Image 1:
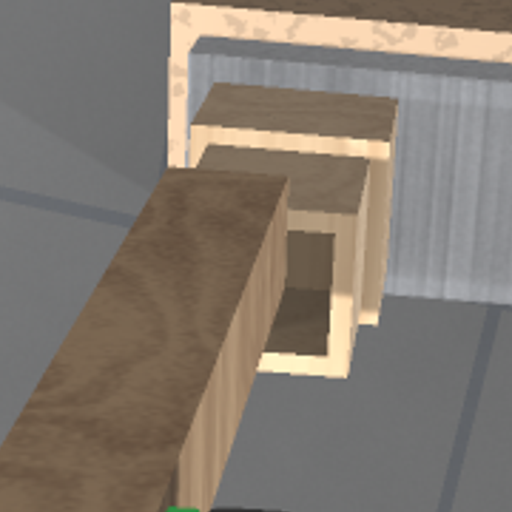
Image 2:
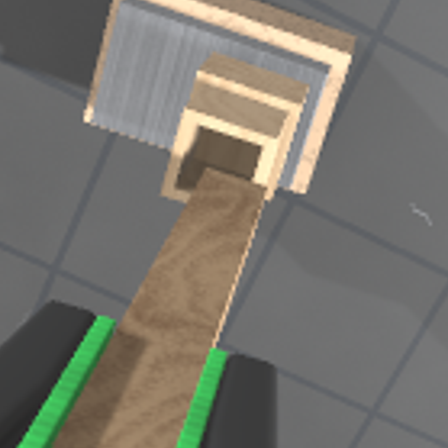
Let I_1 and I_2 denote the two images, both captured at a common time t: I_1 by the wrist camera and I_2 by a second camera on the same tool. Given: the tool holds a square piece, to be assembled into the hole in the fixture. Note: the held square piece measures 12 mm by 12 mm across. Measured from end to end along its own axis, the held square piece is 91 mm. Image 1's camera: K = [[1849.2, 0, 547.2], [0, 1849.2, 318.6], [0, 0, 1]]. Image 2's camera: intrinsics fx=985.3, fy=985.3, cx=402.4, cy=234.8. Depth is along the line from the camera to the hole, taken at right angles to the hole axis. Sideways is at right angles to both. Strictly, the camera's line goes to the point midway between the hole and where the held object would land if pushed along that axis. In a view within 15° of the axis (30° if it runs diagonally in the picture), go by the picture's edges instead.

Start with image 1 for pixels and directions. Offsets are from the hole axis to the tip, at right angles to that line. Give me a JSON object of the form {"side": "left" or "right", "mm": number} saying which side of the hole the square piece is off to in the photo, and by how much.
{"side": "left", "mm": 5.8}
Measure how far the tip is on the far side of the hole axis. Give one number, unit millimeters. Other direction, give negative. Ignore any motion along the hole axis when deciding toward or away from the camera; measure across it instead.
-5.1
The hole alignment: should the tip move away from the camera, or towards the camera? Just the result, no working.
away
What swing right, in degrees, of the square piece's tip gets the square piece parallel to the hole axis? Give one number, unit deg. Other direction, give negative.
-1
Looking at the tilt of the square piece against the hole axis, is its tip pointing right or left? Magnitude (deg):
1 degree right
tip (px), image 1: [227, 227]
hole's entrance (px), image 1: [264, 290]
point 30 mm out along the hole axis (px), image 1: [223, 413]
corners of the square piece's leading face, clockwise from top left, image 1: [167, 166], [288, 175], [284, 287], [166, 278]
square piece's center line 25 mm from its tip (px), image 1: [184, 320]
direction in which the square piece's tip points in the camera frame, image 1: [-0.01, -0.38, 0.93]
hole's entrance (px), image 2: [218, 167]
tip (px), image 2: [229, 205]
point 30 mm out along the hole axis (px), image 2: [185, 225]
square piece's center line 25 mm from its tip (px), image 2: [206, 257]
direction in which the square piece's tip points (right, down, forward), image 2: [-0.01, -0.38, 0.93]
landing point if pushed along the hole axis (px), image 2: [229, 205]
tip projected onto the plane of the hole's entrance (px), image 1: [227, 227]
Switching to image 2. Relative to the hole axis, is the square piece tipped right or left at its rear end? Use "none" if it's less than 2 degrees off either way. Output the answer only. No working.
none
